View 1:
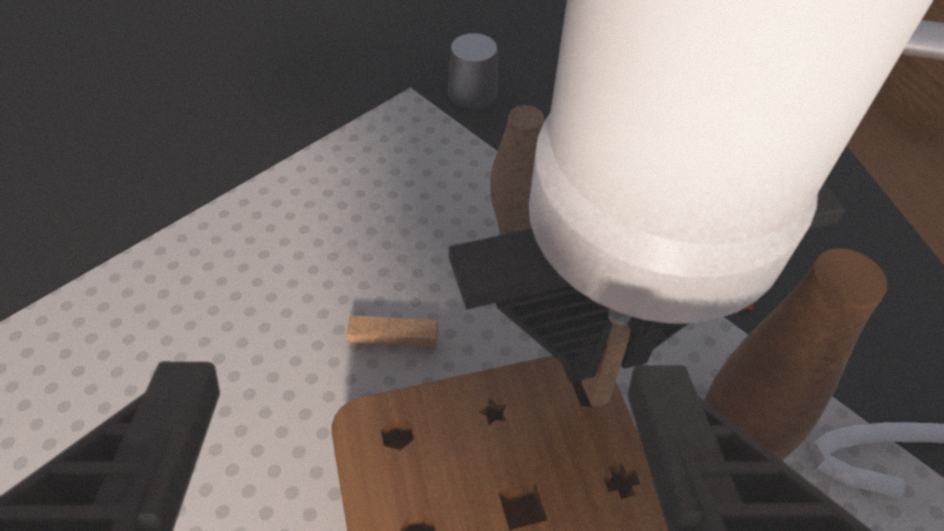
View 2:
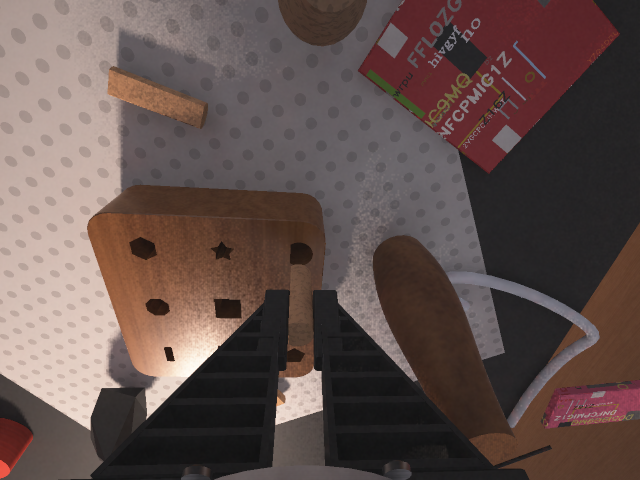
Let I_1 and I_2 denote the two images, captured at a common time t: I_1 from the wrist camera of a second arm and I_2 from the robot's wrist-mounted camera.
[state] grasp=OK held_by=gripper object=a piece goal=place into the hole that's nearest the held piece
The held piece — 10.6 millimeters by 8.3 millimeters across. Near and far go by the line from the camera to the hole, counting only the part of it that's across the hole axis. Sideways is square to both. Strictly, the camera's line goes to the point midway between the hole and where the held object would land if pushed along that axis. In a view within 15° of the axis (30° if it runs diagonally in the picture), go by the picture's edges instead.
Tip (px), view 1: (595, 391)
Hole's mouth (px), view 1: (586, 390)
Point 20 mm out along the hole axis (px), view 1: (595, 360)
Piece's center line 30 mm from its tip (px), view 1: (609, 339)
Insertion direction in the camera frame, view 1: [-0.02, 0.61, 0.79]
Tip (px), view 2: (298, 274)
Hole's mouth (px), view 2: (298, 254)
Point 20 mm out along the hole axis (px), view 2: (298, 283)
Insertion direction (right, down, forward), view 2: [-0.05, -0.53, 0.85]
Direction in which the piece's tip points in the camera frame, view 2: [-0.06, -0.49, 0.87]
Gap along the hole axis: 8 mm
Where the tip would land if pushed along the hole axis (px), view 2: (298, 263)
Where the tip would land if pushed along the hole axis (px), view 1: (591, 403)

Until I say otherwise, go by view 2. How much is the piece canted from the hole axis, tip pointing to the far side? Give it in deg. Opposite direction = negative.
2.5

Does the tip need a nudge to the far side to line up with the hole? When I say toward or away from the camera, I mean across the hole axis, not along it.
No

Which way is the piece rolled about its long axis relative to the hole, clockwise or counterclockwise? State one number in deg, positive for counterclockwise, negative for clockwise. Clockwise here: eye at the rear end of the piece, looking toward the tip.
1.8
